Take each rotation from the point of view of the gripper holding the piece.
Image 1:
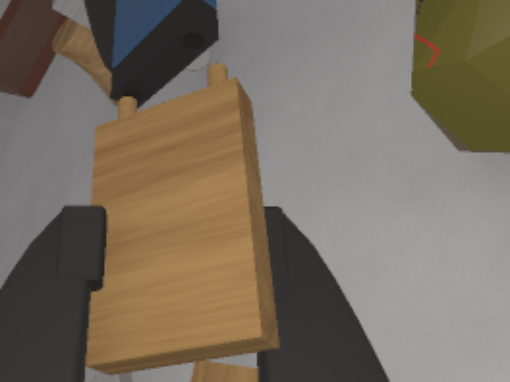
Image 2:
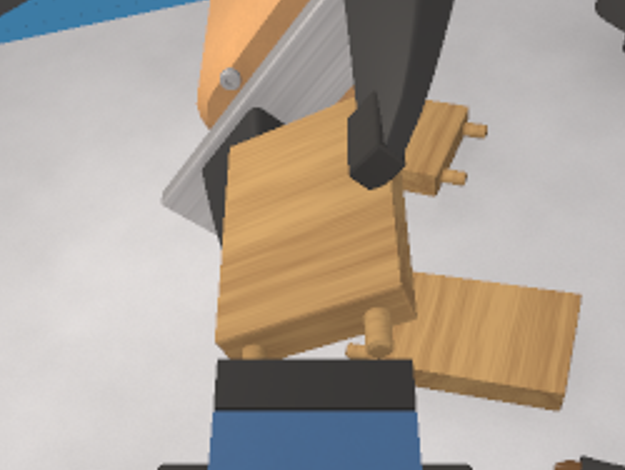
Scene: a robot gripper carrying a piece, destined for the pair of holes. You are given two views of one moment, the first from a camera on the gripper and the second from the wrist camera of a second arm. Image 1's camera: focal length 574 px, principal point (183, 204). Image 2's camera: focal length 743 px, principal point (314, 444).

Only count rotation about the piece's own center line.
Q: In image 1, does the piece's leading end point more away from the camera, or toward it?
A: away

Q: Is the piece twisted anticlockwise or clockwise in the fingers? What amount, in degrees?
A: 27.8° anticlockwise
